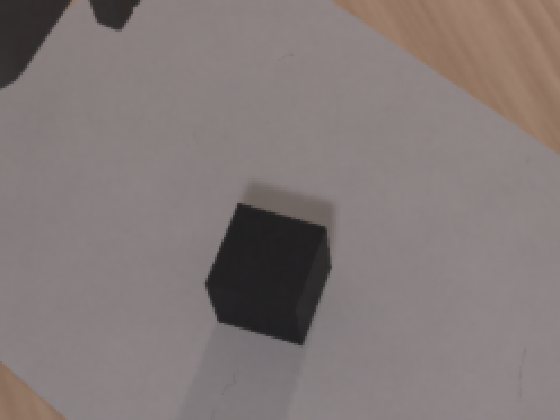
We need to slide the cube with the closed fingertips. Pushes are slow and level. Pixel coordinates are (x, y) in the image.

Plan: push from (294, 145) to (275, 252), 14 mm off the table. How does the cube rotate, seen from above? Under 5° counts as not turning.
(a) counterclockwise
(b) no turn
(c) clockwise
b
